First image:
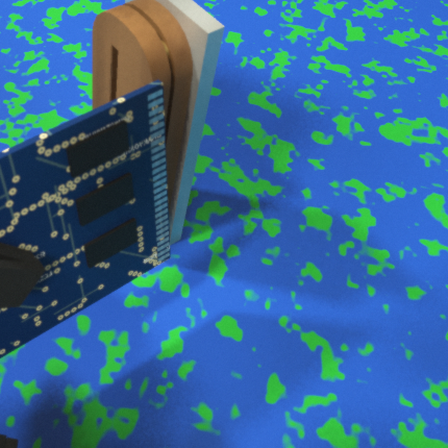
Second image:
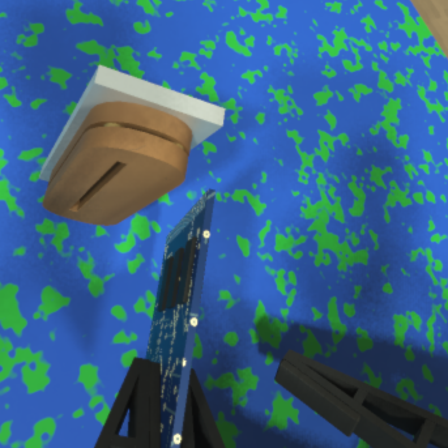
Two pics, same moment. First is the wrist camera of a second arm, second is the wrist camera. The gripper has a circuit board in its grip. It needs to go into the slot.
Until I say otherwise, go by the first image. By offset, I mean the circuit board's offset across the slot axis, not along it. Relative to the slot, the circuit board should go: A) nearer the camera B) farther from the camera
B
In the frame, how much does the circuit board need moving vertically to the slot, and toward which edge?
16.5 mm, toward the top edge
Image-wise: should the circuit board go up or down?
Up
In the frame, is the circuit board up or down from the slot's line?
It's down from the line in the frame.
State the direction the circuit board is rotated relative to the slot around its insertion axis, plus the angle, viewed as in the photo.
counterclockwise, 11.3°
